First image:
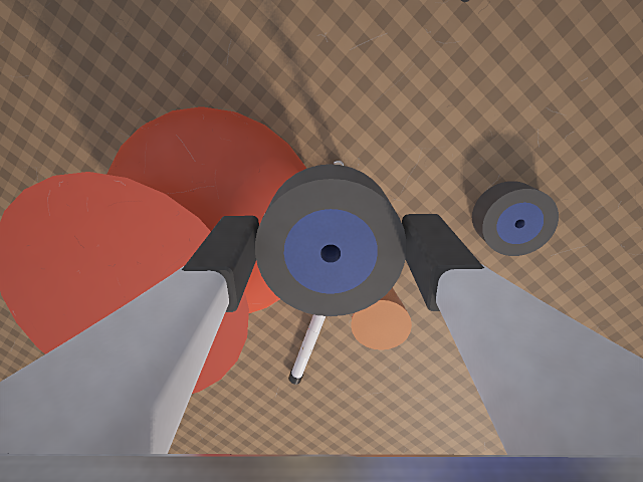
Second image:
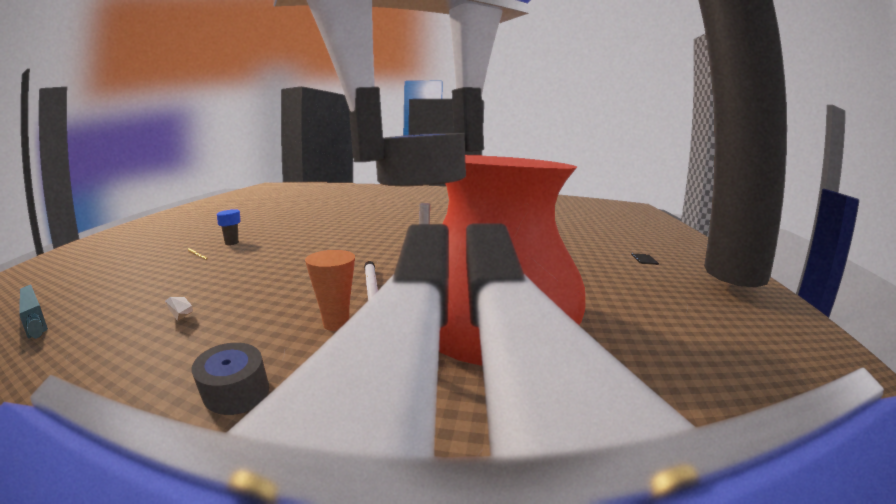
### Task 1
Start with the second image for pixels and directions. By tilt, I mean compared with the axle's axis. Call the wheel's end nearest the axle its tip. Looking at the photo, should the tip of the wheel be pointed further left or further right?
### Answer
It should be pointed further left.

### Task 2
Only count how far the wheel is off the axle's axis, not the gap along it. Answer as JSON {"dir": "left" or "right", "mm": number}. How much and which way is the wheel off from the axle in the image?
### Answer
{"dir": "left", "mm": 1.5}

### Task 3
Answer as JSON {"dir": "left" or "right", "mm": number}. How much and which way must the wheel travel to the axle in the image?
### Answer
{"dir": "right", "mm": 1.5}

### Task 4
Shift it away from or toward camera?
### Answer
Away

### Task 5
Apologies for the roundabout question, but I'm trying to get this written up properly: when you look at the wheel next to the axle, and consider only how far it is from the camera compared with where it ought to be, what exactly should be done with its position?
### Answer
Move it farther from the camera

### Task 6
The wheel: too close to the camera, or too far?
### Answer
Too close
